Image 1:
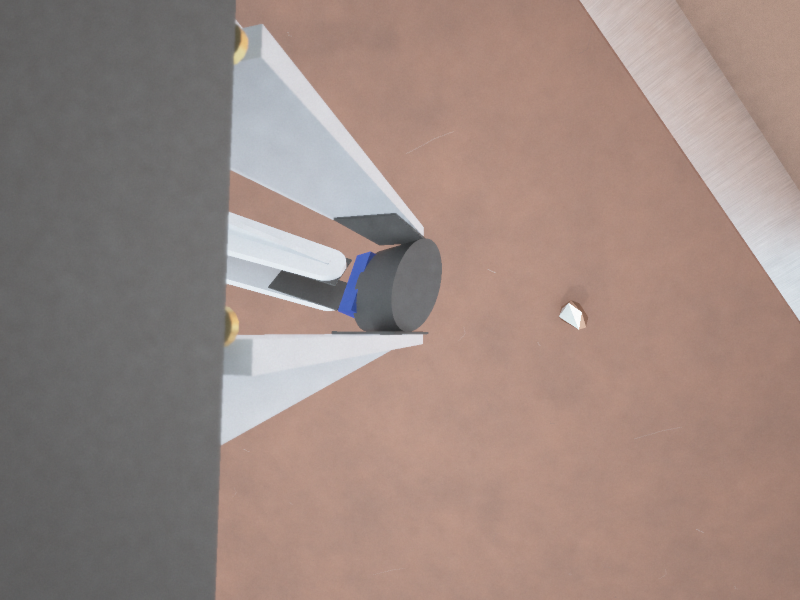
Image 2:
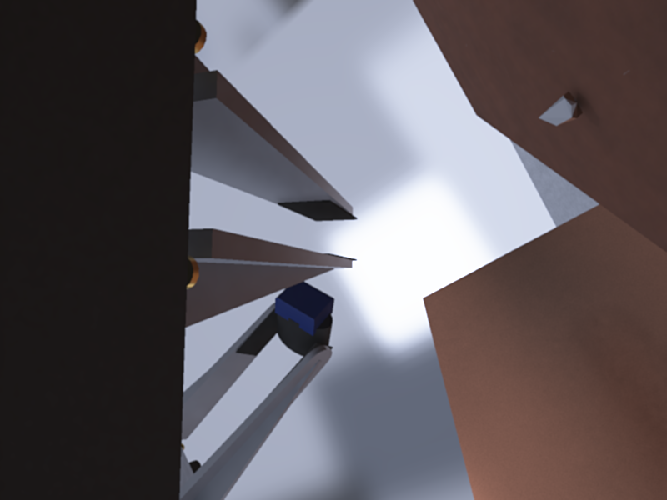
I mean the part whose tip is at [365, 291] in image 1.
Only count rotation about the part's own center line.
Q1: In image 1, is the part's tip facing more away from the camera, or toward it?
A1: away
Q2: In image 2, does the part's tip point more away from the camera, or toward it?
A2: toward
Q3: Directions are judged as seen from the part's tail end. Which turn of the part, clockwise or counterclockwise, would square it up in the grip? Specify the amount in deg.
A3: counterclockwise, 20°
